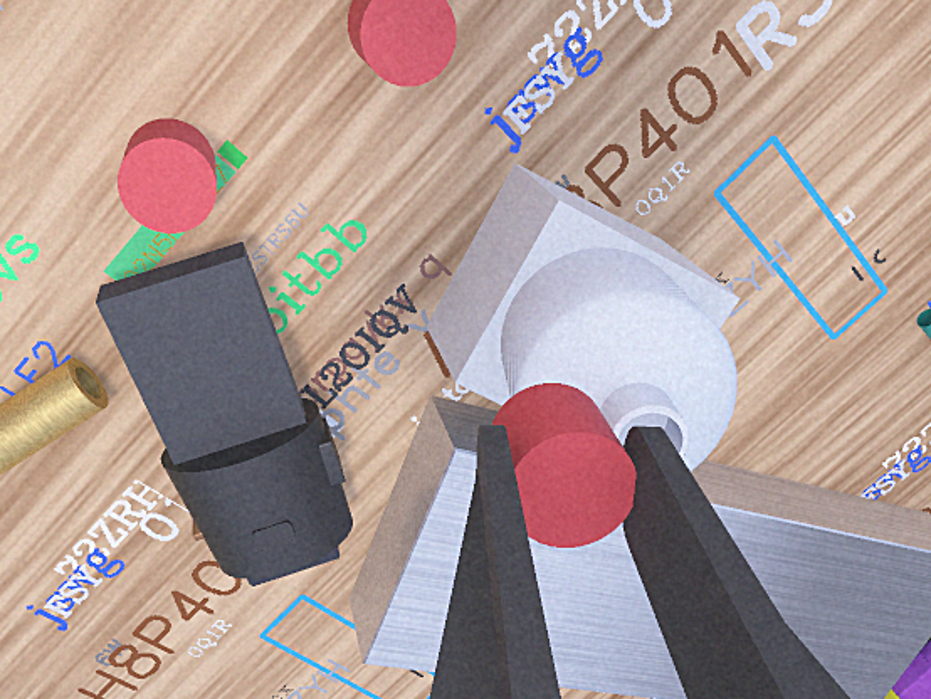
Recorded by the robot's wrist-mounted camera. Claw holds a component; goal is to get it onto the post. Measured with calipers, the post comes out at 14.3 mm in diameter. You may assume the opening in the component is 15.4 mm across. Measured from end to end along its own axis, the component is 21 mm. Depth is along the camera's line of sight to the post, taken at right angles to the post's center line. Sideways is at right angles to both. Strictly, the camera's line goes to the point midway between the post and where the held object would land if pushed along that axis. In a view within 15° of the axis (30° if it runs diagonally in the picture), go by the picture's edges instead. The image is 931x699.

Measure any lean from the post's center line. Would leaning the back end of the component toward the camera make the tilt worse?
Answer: No

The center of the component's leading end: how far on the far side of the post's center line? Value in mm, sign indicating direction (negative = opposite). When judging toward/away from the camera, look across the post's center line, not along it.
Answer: -9.3

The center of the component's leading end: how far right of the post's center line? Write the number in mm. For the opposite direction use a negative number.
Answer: -16.0

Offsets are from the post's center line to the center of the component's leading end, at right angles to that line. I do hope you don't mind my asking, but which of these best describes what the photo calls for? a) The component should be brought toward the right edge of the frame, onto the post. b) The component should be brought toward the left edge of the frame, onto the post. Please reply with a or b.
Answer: a

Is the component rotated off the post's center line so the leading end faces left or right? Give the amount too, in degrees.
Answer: Left, 4°

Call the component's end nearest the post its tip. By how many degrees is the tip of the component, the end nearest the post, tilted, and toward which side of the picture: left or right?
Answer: 4° to the left
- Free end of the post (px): (649, 443)
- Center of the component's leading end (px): (546, 436)
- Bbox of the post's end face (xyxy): [609, 406, 690, 478]
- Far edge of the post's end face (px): (662, 475)
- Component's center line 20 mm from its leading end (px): (571, 490)
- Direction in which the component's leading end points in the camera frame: [-0.08, -0.41, 0.91]
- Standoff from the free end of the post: 0.9 mm
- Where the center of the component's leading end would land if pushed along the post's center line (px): (546, 433)
